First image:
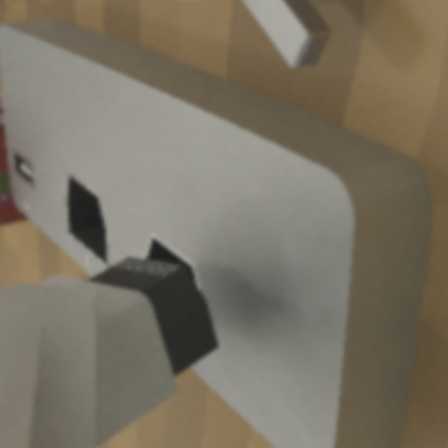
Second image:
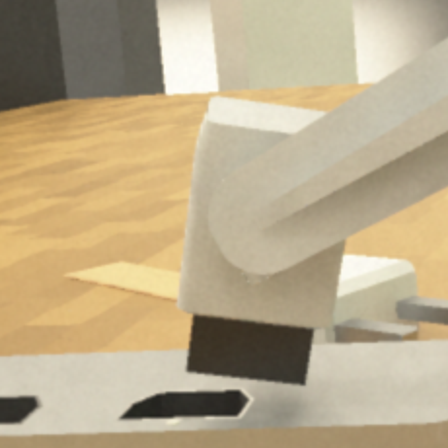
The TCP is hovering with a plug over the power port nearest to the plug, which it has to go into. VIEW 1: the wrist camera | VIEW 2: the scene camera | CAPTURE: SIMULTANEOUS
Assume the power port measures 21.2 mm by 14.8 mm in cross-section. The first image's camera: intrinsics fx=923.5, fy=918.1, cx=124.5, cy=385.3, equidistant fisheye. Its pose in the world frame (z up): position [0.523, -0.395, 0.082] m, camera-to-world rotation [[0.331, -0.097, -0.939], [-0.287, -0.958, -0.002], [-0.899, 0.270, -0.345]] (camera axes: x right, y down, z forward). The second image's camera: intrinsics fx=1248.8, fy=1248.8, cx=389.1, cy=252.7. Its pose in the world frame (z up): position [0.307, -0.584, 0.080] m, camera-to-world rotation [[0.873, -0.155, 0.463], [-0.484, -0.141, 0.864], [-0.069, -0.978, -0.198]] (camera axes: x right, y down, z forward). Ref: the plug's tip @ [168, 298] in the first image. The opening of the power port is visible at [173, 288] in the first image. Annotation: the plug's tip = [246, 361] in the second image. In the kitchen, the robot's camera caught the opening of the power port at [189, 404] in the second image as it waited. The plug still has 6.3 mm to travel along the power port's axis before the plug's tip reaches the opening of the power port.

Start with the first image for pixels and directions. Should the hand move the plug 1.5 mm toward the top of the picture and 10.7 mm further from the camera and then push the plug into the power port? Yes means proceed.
No. Swing the plug's back end 14° toward the top of the picture and 9° further from the camera, pivoting on its tip. Turn it 11° clockwise, as seen from its back end. Then make that move, and guide it straight in.
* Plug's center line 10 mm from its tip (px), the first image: [122, 326]
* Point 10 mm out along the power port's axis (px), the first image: [122, 301]
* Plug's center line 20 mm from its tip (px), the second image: [261, 256]
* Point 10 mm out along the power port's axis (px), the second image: [183, 349]
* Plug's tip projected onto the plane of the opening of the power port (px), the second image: [250, 395]
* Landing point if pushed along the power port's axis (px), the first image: [201, 290]

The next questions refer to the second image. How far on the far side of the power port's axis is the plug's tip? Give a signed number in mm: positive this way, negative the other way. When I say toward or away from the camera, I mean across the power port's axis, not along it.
+1.2
